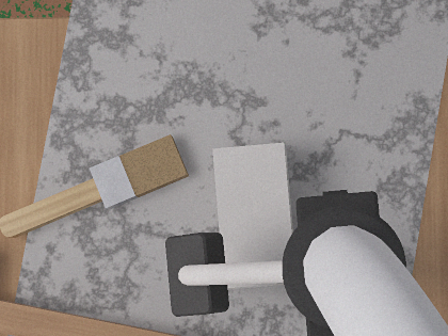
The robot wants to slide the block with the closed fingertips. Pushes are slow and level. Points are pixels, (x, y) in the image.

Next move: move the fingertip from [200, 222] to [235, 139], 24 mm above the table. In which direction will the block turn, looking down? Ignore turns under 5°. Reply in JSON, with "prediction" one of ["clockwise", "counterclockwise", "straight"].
{"prediction": "clockwise"}
